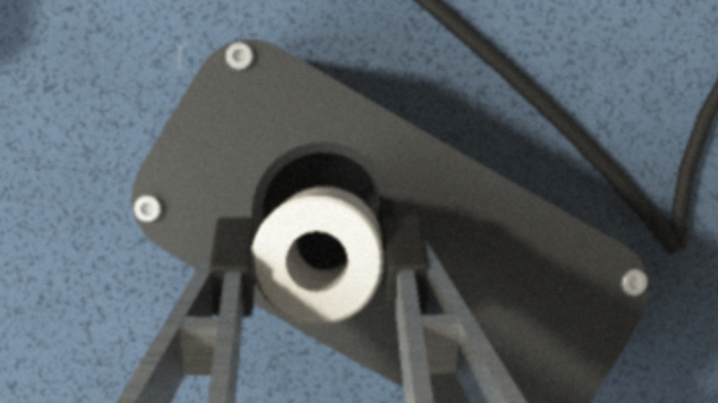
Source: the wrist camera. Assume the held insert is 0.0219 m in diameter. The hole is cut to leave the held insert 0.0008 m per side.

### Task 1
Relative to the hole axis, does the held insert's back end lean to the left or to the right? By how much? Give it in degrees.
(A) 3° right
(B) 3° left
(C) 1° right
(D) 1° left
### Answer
B

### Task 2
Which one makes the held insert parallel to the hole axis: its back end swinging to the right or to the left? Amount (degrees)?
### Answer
right, 3°

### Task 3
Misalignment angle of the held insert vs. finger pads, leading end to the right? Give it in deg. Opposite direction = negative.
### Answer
3

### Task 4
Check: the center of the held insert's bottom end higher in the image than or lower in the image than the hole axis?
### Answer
lower

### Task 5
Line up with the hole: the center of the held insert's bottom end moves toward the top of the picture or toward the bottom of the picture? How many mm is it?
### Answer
up, 6 mm
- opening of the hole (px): (322, 212)
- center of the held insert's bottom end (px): (324, 243)
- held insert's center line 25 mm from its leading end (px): (317, 260)
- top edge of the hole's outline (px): (322, 152)
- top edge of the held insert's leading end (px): (324, 187)
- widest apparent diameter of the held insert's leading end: 114 px
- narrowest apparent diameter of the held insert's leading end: 111 px
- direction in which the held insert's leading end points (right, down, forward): [0.07, 0.18, 0.98]

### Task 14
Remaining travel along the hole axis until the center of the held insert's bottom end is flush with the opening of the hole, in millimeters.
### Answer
Hard to tell when looking along the axis: about 0 to 9 mm. A side view would help.
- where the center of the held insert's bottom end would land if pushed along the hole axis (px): (324, 243)
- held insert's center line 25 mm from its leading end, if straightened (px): (325, 260)
